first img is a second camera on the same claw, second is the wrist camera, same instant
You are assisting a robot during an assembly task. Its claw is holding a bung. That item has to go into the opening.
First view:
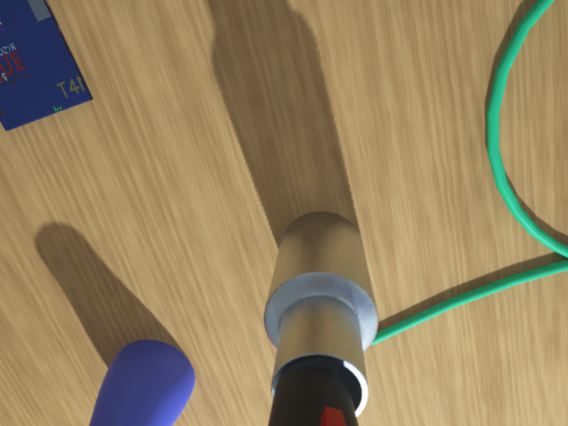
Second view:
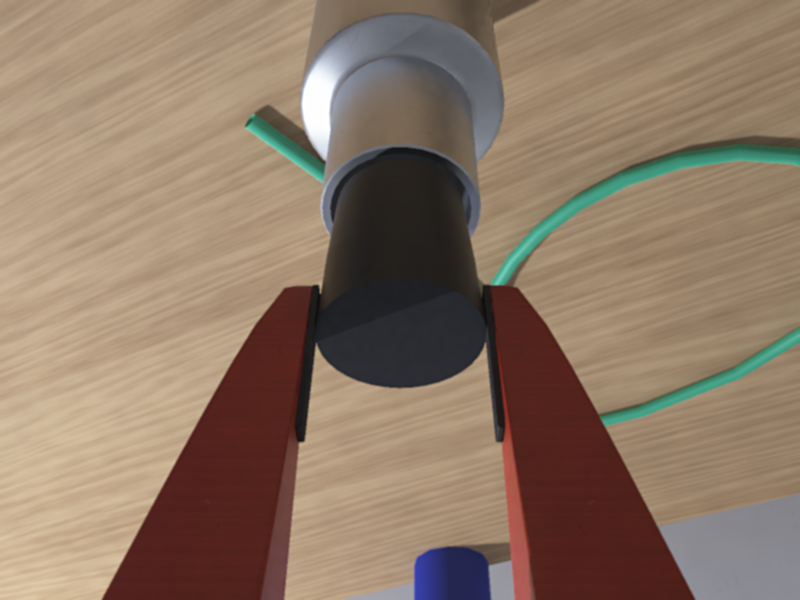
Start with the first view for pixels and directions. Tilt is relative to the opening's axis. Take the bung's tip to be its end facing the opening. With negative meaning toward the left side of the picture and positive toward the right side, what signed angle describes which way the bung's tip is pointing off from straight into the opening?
-3°
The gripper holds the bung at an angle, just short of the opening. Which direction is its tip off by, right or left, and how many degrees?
Left, 3 degrees
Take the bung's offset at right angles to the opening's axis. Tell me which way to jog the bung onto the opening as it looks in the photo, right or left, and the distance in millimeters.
Right, 2.6 millimeters
